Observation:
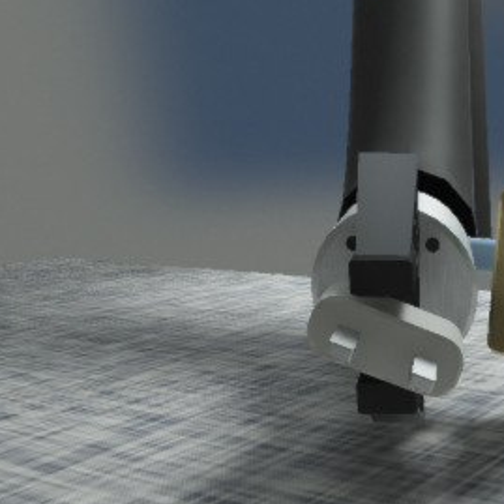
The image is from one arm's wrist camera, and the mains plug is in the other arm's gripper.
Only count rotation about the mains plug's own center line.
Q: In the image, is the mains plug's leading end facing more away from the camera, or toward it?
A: toward
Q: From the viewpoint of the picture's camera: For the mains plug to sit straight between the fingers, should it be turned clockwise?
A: no
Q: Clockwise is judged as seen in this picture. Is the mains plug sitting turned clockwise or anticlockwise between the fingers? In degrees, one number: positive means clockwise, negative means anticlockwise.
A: 21.5
